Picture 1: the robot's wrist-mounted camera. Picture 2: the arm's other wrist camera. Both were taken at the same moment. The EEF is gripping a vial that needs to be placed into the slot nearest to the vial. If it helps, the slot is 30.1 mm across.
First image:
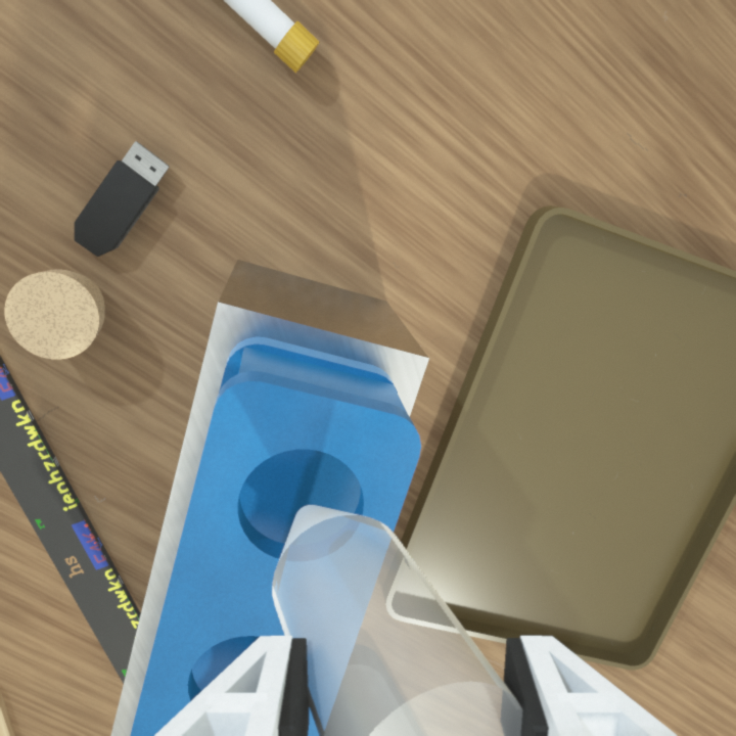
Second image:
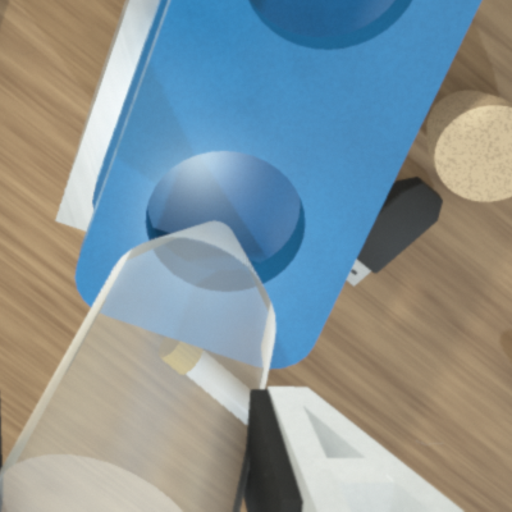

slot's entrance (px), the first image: (301, 506)
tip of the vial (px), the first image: (309, 518)
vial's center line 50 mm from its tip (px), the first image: (385, 664)
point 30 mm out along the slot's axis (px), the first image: (305, 582)
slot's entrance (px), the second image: (224, 223)
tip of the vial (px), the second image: (216, 237)
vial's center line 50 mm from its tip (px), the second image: (146, 426)
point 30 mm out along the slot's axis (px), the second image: (232, 318)
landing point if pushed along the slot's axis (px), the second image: (215, 222)
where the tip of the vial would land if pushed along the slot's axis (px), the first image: (308, 506)
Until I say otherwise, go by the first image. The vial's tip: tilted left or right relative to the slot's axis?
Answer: left
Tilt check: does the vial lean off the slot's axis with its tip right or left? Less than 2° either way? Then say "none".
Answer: left
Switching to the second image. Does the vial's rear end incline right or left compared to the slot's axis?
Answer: left
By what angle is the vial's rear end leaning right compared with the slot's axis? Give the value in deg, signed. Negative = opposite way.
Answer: -12
